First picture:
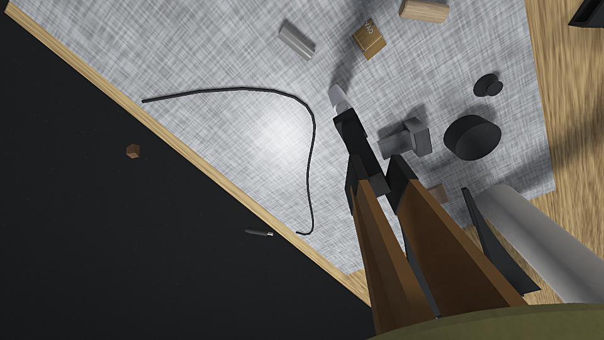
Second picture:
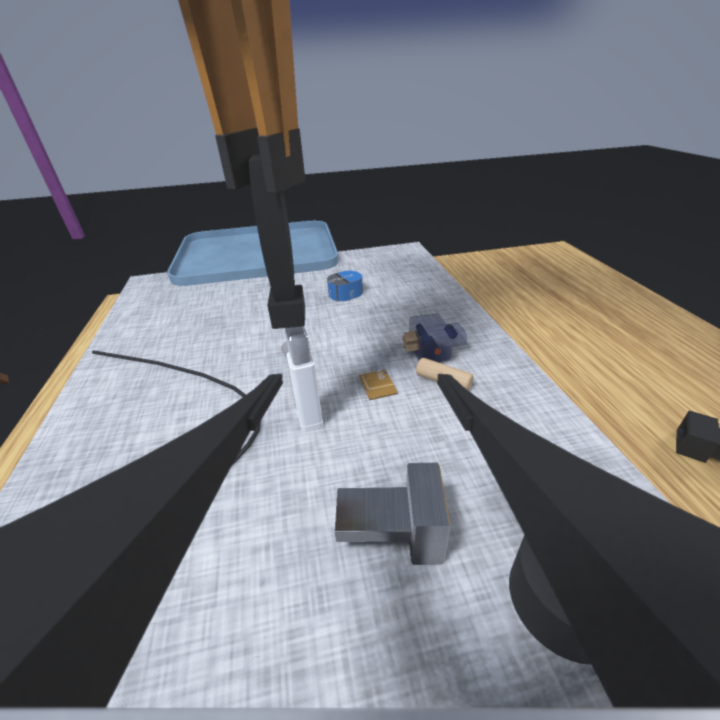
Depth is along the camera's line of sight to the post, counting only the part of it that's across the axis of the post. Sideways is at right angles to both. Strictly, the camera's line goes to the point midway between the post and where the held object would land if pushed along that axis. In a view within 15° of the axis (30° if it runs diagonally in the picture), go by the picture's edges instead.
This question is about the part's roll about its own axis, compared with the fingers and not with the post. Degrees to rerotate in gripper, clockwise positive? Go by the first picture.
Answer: +32°
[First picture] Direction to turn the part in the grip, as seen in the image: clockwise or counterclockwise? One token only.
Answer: clockwise
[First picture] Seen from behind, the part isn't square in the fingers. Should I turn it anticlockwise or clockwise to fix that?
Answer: clockwise
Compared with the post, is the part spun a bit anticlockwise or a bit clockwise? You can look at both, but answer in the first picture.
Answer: clockwise
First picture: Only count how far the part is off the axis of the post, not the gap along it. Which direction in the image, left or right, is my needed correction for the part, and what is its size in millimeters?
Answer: Right, 2.5 mm
